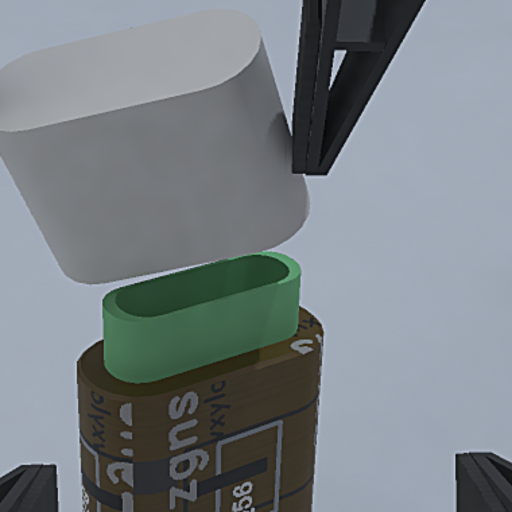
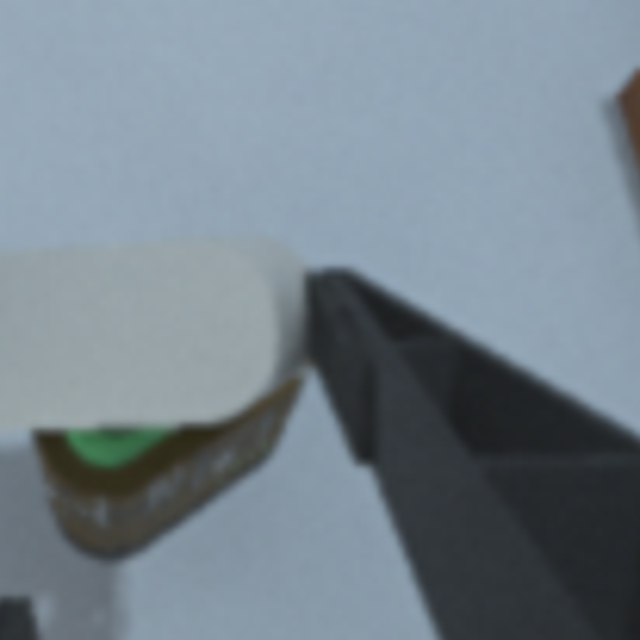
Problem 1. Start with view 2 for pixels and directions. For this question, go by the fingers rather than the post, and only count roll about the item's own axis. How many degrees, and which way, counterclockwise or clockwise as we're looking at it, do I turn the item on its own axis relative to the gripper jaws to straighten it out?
3 degrees clockwise

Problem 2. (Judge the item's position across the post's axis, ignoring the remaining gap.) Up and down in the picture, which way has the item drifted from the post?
Up

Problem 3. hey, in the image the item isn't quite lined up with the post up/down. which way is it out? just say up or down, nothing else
up

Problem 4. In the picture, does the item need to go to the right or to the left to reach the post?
It needs to go to the right.

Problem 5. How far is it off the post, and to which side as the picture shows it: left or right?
3 mm to the left

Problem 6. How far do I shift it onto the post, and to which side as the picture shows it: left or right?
3 mm to the right

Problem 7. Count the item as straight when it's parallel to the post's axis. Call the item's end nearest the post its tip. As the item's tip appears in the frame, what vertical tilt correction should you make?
Tip tilted down

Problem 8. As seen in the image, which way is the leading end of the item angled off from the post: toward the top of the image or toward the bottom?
top

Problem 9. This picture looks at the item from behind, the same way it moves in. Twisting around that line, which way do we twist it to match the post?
Counterclockwise.

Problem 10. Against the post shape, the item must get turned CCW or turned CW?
CCW

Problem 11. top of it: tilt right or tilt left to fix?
right
